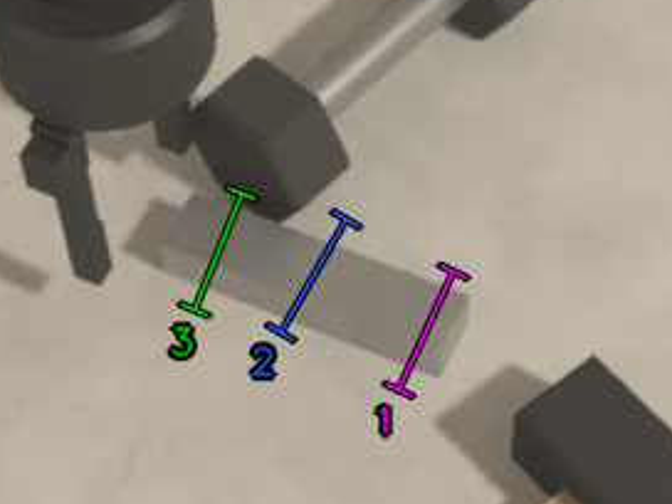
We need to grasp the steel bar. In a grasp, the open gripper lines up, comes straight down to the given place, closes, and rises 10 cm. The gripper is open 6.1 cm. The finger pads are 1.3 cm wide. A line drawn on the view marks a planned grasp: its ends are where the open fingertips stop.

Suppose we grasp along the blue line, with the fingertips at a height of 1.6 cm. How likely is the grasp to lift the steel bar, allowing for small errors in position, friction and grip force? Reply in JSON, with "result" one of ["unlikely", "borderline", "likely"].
{"result": "likely"}
